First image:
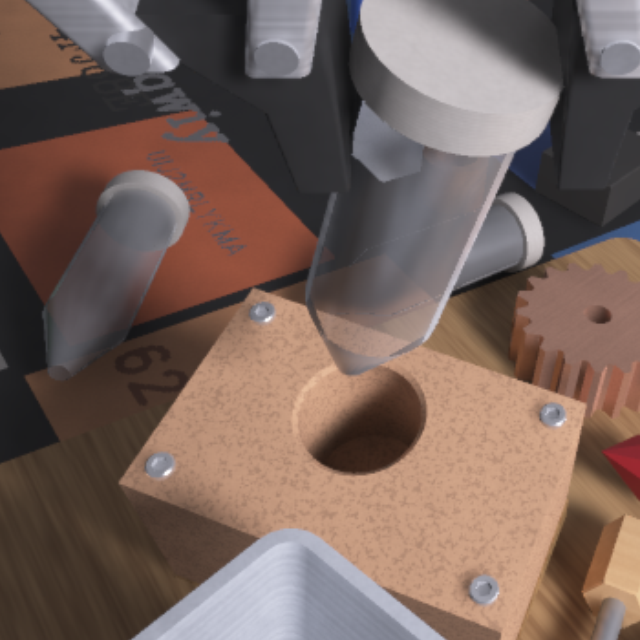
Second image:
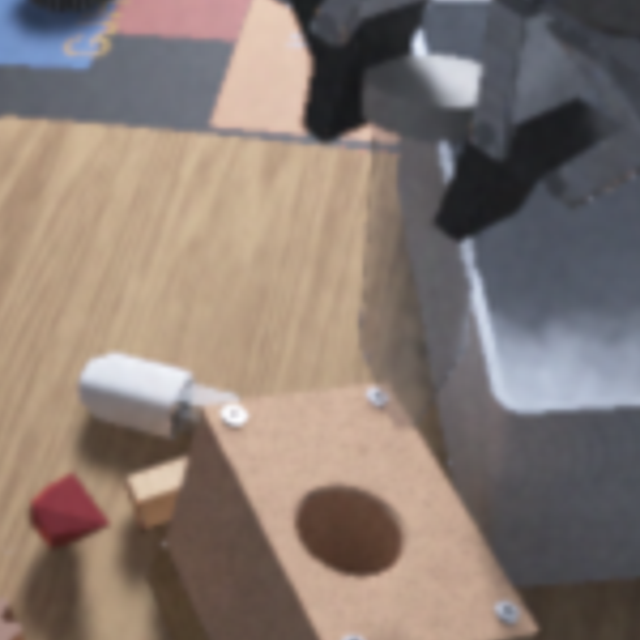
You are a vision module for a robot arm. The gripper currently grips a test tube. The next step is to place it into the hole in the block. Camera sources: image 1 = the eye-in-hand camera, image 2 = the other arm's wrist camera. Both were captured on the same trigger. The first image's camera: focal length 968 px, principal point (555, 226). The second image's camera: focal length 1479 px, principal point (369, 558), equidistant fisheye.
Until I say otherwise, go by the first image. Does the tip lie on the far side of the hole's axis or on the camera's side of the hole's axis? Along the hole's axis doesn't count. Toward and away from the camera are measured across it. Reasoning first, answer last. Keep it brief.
The first image: tip at (351, 362), hole at (360, 413)
The second image: tip at (404, 422), hole at (351, 530)
Let g be the gap along the axis, d the offset away from the first image's camera, and s the offset to the right in the first image
s ≈ -0.1 mm
In the first image it looks 8.9 mm out along the axis: 0.48 g + 0.88 d = 8.9
In the second image it looks 24.5 mm out along the axis: 0.7 g - 0.69 d + 0.18 s = 24.5
Solving: g = 29.3 mm, d = -5.8 mm
=> Camera's side

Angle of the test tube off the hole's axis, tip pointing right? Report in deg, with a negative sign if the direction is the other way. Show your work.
Tip at (351, 362)
50 mm back along its center line: (419, 171)
If it were straight, that would be at (319, 165)
The difference has a component of 98.0 px right
At about 7.52 px/mm, that's 98.0 / 7.52 = 13.0 mm
Its back end leans asin(13.0 / 50) = 15° that way, so its tip points left
=> -15
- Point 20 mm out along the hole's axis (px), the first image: (351, 361)
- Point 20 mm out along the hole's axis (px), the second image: (377, 466)
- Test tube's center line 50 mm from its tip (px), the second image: (425, 200)
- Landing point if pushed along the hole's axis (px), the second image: (365, 515)
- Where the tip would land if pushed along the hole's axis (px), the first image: (363, 440)

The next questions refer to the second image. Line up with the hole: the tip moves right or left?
Left

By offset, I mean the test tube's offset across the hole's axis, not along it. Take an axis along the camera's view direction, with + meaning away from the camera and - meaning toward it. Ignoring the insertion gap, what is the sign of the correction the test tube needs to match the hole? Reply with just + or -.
-

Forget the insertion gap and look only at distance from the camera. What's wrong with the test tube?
Too far from the camera.
